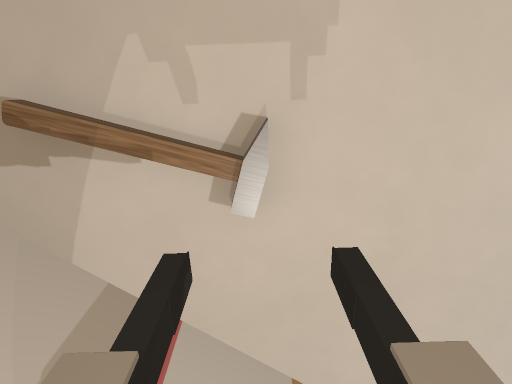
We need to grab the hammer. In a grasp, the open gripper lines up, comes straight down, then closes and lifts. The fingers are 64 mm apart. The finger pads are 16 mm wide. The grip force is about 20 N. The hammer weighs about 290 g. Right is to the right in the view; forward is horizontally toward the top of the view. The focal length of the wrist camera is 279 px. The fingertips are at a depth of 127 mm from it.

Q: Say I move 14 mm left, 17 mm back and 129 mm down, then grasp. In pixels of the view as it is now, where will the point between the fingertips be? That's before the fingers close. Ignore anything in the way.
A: (243, 197)

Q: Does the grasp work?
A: Yes

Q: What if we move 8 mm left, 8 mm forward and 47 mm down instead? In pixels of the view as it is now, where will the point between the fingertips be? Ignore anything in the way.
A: (246, 207)

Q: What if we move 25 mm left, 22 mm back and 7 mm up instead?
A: (205, 314)

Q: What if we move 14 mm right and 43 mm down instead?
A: (282, 221)

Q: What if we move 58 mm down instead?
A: (259, 212)
